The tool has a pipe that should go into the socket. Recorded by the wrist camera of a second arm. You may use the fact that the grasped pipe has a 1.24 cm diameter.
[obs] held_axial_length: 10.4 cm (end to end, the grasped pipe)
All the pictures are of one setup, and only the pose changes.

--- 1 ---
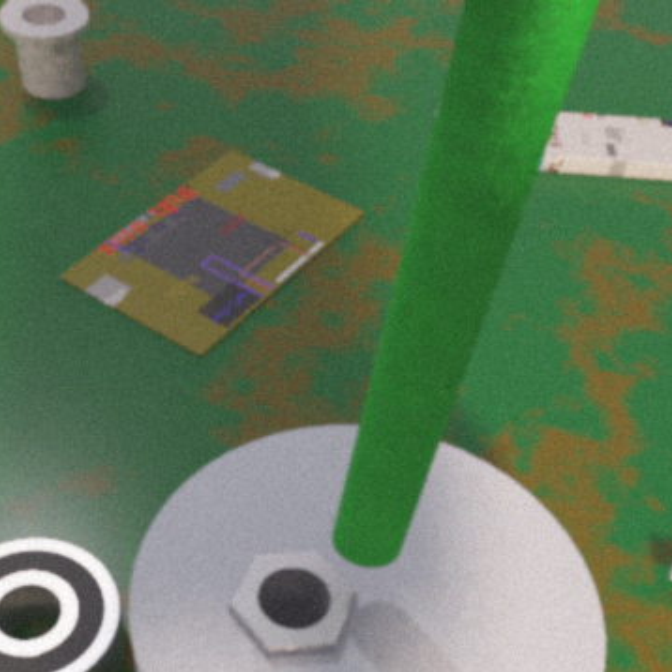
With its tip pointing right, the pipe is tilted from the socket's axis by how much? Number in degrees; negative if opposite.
-1
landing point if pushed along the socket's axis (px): x=356, y=577

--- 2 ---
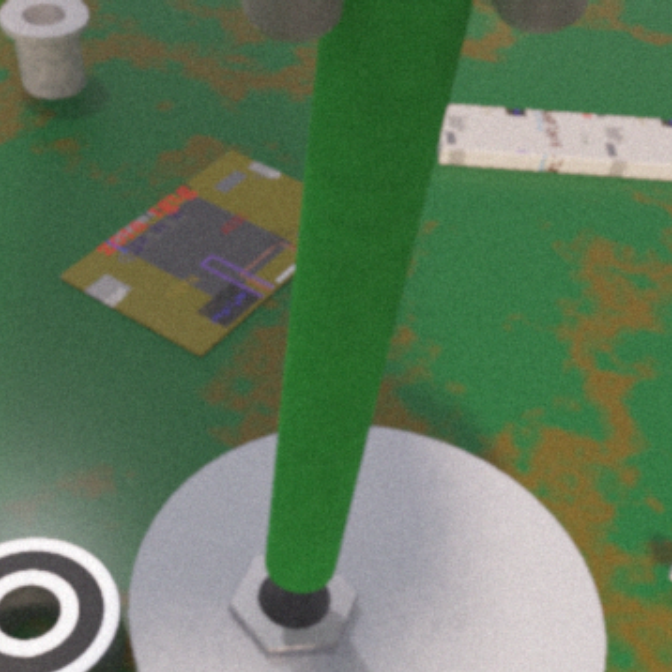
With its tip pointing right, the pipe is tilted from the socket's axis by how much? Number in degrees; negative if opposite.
0
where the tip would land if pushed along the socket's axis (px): x=294, y=597

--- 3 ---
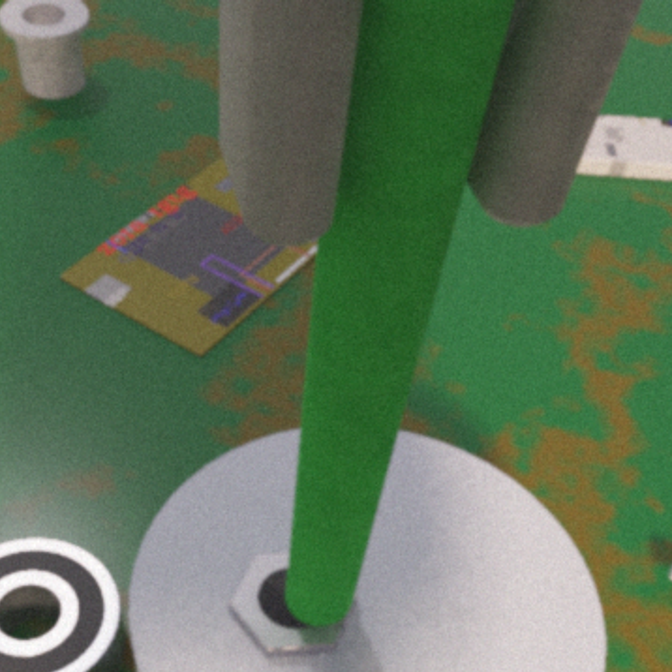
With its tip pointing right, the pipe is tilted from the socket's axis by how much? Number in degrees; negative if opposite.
1
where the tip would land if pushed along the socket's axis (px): x=318, y=599

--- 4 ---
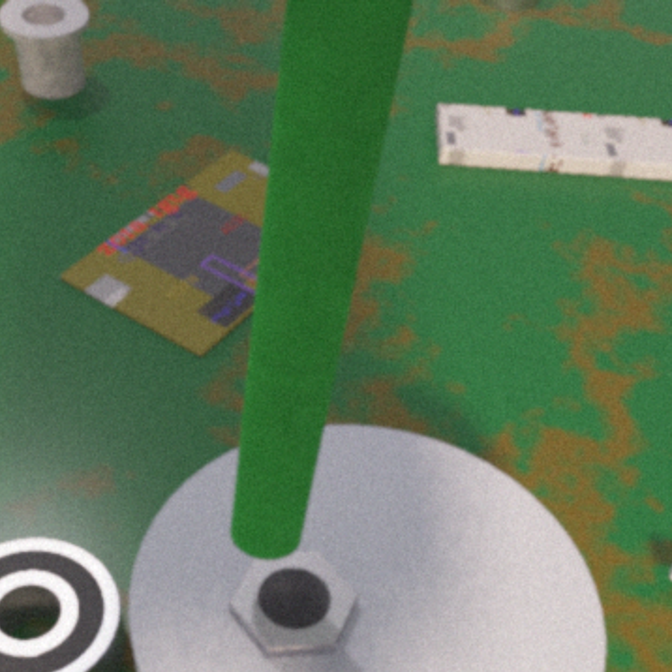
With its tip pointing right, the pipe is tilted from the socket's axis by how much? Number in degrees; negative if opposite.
-2
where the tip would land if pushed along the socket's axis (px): x=261, y=575

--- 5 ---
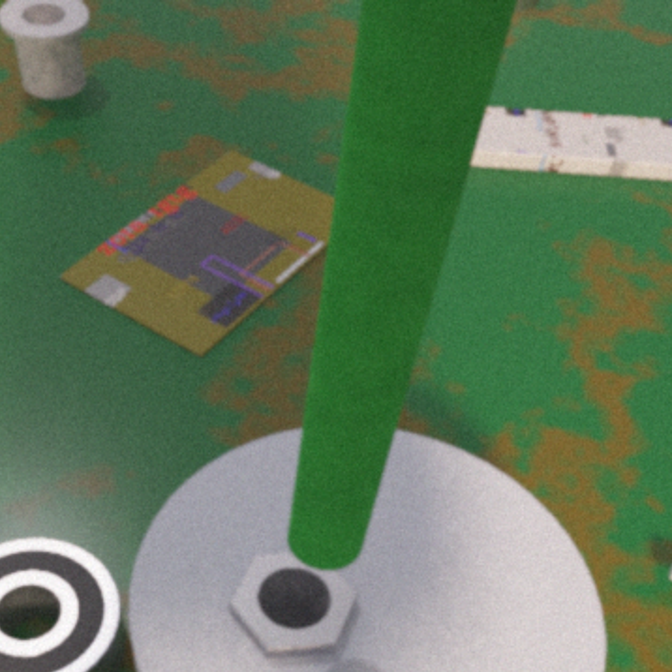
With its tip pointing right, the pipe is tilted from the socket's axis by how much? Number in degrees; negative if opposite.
0
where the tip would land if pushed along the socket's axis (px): x=311, y=604

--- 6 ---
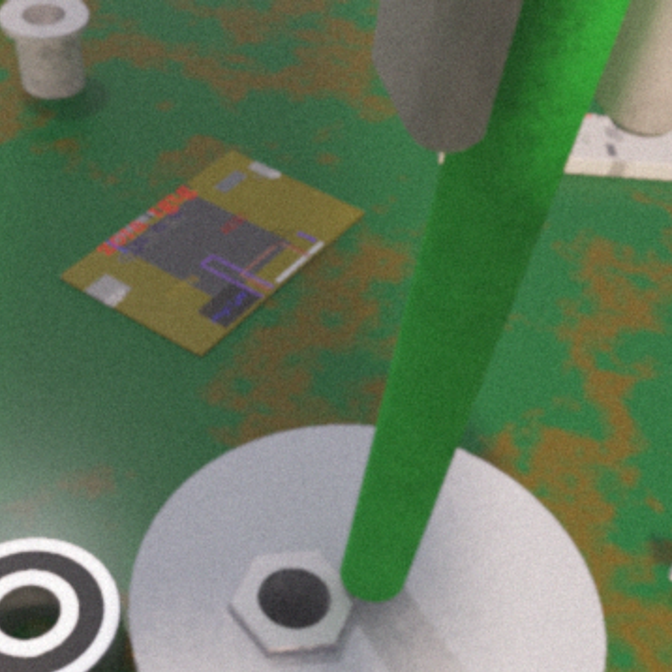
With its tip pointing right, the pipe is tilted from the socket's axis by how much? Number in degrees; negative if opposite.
0
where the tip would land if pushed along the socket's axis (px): x=371, y=577

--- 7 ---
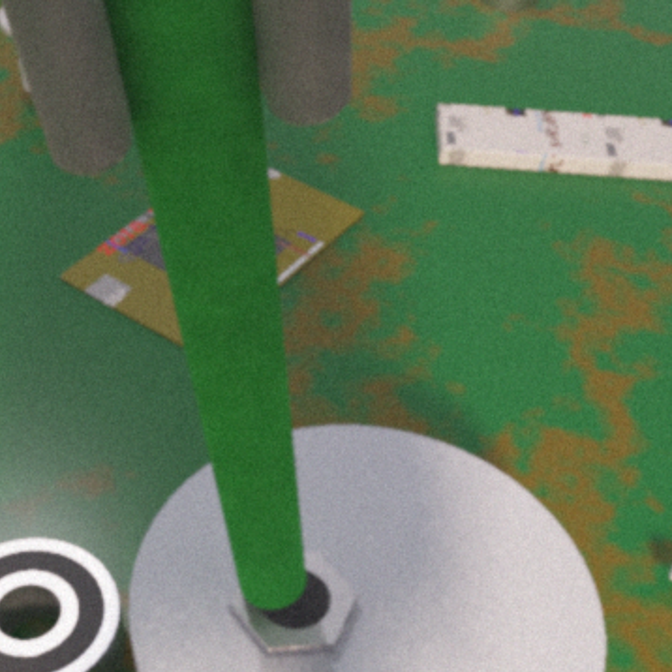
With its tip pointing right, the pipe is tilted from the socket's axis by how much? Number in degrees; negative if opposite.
9
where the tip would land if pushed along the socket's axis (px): x=271, y=587

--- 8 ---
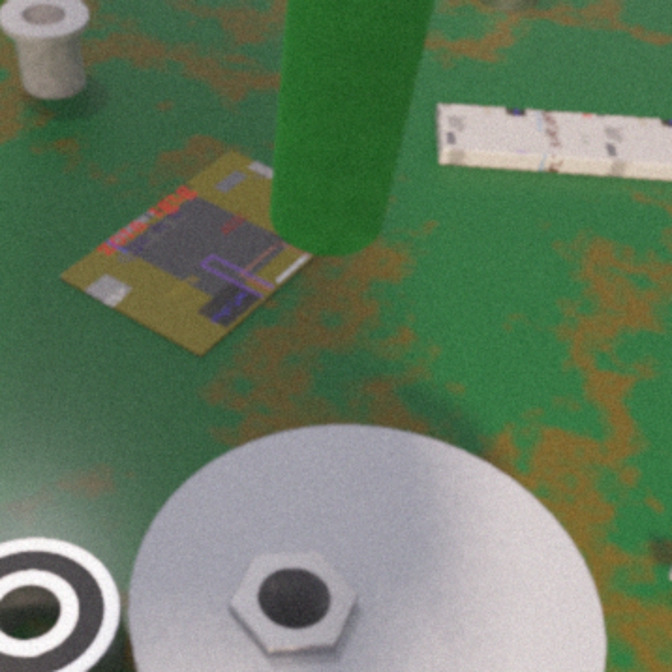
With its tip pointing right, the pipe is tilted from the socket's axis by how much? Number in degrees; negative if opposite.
-1
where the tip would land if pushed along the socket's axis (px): x=277, y=581
